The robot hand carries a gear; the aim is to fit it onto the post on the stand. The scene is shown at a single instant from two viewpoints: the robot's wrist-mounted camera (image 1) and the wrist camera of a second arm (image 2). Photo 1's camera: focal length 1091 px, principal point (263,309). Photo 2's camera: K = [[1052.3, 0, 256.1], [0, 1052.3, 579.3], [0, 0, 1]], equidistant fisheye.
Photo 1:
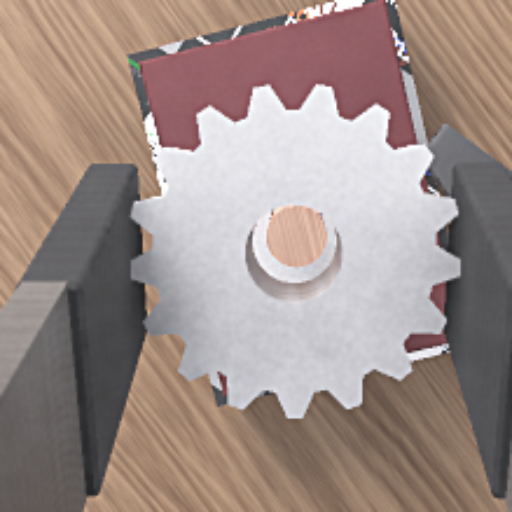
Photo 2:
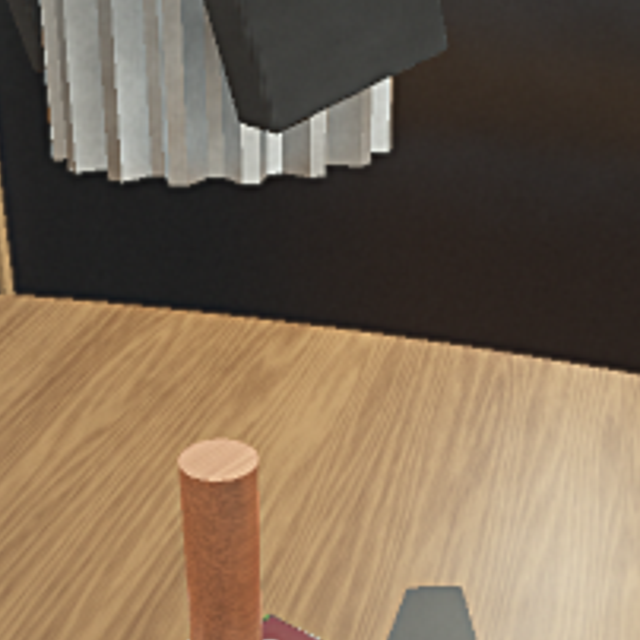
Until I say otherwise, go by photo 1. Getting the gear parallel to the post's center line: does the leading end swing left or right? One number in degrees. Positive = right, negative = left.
0
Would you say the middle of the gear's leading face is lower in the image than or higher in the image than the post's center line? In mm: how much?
Higher, 2.2 mm
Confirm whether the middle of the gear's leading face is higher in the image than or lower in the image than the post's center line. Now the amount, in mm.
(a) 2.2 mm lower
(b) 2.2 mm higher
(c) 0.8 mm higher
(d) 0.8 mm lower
b
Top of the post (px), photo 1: (296,236)
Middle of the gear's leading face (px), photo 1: (294,241)
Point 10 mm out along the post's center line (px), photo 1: (296,241)
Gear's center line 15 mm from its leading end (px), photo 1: (294,250)
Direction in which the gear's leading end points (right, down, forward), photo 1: [0.03, -0.13, 0.99]
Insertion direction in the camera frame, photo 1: [0.03, -0.14, 0.99]
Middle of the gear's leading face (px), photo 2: (221,139)
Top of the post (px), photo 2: (218,459)
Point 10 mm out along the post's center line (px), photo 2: (215,387)
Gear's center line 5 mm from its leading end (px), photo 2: (220,95)
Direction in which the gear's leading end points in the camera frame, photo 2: [0.01, 0.79, 0.61]
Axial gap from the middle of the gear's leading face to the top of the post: 39.8 mm
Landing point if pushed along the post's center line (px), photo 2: (231,452)
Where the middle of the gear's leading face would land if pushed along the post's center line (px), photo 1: (294,223)
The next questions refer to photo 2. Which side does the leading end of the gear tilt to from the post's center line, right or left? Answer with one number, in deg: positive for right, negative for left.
0
